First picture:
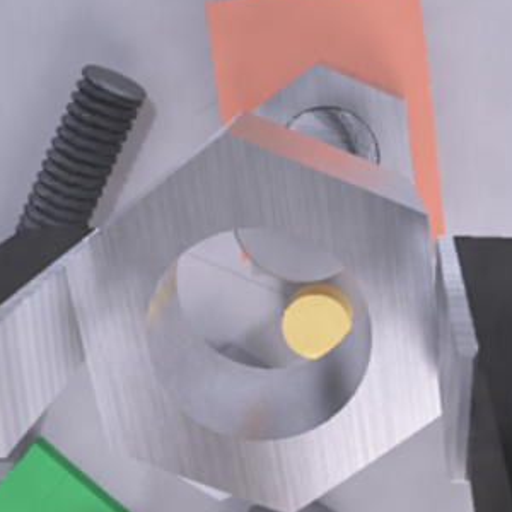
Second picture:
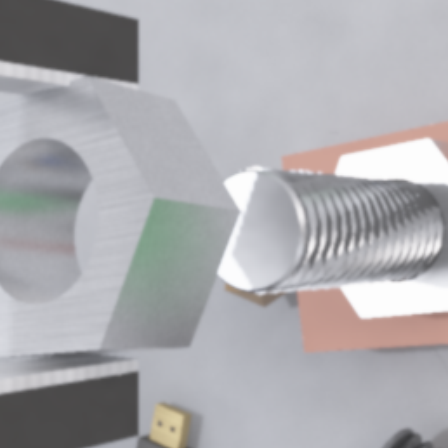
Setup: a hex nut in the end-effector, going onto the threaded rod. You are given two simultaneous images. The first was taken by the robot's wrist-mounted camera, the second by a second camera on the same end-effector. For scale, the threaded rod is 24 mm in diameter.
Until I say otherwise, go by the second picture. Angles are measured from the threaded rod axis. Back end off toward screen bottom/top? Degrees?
Toward screen top, 4°
